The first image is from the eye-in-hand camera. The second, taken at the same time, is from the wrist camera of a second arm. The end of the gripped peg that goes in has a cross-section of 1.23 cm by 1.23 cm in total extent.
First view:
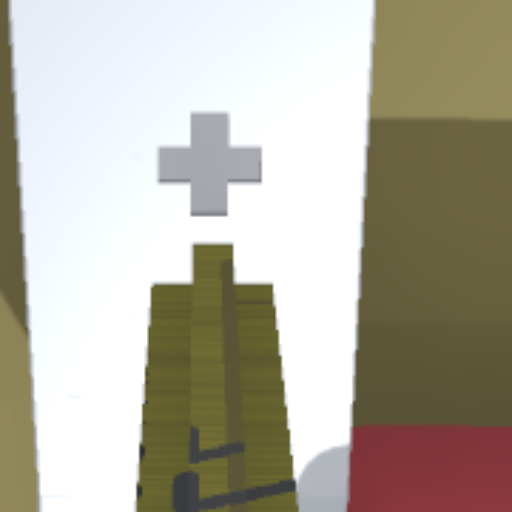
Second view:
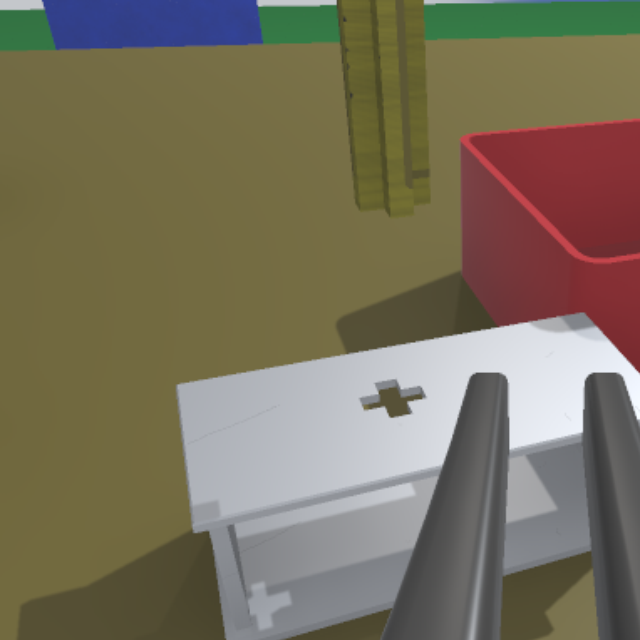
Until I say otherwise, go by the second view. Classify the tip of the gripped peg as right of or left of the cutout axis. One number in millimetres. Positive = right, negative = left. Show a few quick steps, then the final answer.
Leading end at (393, 203), cutout at (393, 397)
Gap along the axis ≈ 41.3 mm
Pushed straight in, it lands at (405, 395)
Its miss has a component of 12.5 px right
Scale that way ≈ 4.99 px/mm
Offset = 12.5 / 4.99 = 2.5 mm
=> 2.5
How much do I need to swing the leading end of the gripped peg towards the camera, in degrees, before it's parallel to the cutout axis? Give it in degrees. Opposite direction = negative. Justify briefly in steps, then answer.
Leading end at (393, 203)
30 mm back along its center line: (381, 16)
If it were straight, that would be at (381, 16)
The difference has a component of 0.0 px farther from the camera
At about 1.39 px/mm, that's 0.0 / 1.39 = 0.0 mm
Its tail end leans asin(0.0 / 30) = 0° that way
=> 0
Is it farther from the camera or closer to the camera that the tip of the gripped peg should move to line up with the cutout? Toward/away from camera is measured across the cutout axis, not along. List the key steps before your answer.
The second view: leading end at (393, 203), cutout at (393, 397)
The first view: leading end at (212, 302), cutout at (209, 165)
Let g be the gap along the axis, d the offset away from the second view's camera, and s the offset to the right in the second view
s ≈ 2.5 mm
In the second view it looks 33.9 mm out along the axis: 0.81 g + 0.58 d - 0.01 s = 33.9
In the first view it looks 0.0 mm across the axis (right is positive): 0.97 d - 0.25 s = 0.0
Solving: g = 41.4 mm, d = 0.6 mm
=> Closer
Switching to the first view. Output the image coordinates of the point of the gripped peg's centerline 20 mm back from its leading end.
(213, 378)
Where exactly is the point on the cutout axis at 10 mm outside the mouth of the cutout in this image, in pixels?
(209, 188)
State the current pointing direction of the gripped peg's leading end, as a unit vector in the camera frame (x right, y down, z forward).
[0.00, -0.54, 0.84]
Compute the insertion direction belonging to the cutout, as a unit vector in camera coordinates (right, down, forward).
[0.00, -0.54, 0.84]
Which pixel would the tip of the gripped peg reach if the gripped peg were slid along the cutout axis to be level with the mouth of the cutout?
(209, 186)
